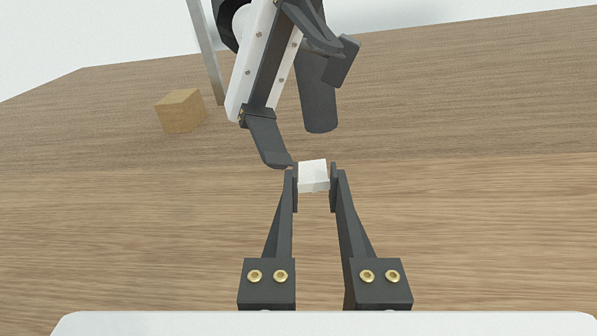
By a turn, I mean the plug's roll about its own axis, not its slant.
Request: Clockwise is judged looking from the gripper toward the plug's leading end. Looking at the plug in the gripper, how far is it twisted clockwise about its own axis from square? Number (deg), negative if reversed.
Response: -9
